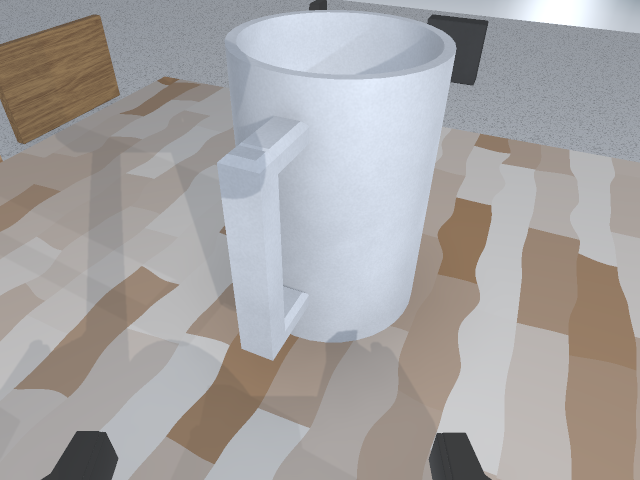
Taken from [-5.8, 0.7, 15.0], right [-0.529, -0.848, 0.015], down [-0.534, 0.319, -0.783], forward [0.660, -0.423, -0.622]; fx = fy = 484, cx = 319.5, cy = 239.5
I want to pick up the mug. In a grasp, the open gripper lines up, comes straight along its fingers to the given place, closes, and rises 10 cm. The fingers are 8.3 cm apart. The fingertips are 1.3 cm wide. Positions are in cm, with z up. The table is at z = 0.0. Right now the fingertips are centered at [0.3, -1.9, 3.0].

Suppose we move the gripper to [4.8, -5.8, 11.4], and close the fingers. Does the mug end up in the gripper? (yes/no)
no

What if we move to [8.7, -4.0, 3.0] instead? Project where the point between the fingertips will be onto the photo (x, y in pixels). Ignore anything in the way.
[220, 245]

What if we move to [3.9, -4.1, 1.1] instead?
[284, 358]
